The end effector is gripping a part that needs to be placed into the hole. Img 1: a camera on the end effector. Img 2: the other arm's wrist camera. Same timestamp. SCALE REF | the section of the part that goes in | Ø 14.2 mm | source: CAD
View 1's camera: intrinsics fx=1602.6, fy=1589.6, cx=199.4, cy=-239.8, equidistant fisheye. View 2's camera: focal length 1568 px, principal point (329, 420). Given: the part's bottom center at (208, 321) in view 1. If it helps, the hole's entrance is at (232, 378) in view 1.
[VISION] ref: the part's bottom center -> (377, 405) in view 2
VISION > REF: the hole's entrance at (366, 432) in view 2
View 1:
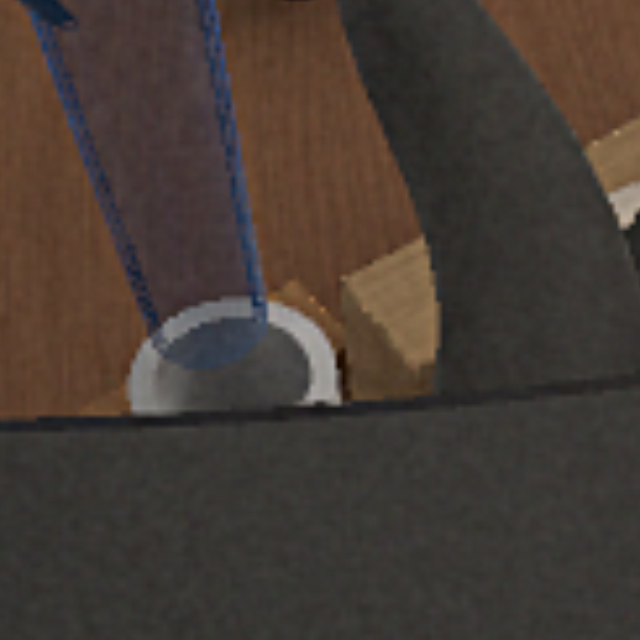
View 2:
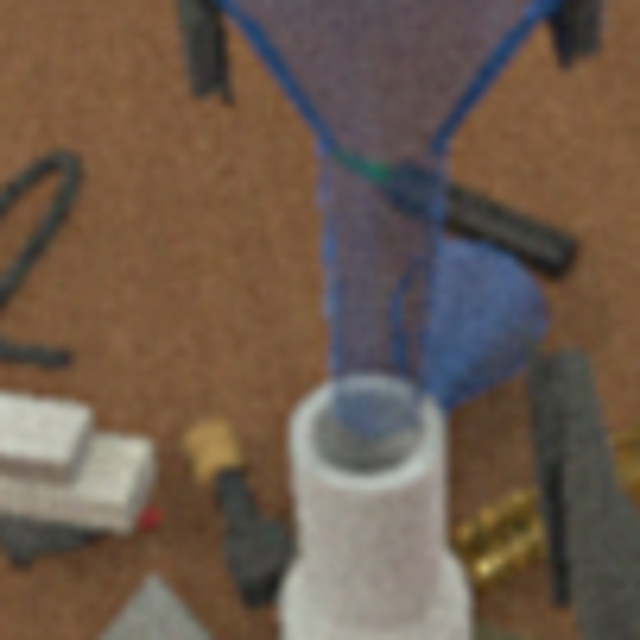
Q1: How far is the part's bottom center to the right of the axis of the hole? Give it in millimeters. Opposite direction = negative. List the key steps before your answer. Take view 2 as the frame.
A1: Bottom at (377, 405), hole at (366, 432)
Gap along the axis ≈ 7.2 mm
Pushed straight in, it lands at (379, 441)
Its miss has a component of 12.1 px to the right
Scale that way ≈ 7.64 px/mm
Offset = 12.1 / 7.64 = 1.6 mm
So: 1.6
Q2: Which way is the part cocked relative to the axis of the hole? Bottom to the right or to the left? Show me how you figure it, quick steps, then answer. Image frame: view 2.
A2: Bottom at (377, 405)
50 mm back along its center line: (384, 85)
If it were straight, that would be at (365, 87)
The difference has a component of 19.6 px to the right
At about 9.7 px/mm, that's 19.6 / 9.7 = 2.0 mm
Its top leans asin(2.0 / 50) = 2° that way, so its bottom points to the left
So: Left
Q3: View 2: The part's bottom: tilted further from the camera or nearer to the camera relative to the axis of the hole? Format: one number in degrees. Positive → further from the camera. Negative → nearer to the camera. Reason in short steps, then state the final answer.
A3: If it were straight, the part would be seen about 41° from end-on
It's seen about 42° from end-on
Its top leans 42 - 41 = 1° further from the camera, so its bottom points nearer to the camera
So: -1
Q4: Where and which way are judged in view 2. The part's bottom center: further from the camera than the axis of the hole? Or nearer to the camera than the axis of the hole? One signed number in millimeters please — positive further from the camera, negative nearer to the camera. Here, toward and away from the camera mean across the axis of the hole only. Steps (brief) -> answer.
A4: View 2: bottom at (377, 405), hole at (366, 432)
View 1: bottom at (208, 321), hole at (232, 378)
Let g be the gap along the axis, d the offset away from view 2's camera, and s the offset to the right in view 2
s ≈ 1.6 mm
In view 2 it looks 3.4 mm out along the axis: 0.65 g + 0.76 d = 3.4
In view 1 it looks 5.8 mm out along the axis: 0.58 g - 0.79 d + 0.2 s = 5.8
Solving: g = 7.2 mm, d = -1.7 mm
So: -1.7
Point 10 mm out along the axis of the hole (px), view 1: (220, 317)
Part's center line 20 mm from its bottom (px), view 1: (170, 182)
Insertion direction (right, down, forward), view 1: [0.12, 0.84, 0.53]
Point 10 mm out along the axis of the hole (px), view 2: (364, 381)
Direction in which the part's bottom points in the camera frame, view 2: [0.01, 0.66, 0.75]
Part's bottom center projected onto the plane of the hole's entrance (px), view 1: (217, 364)
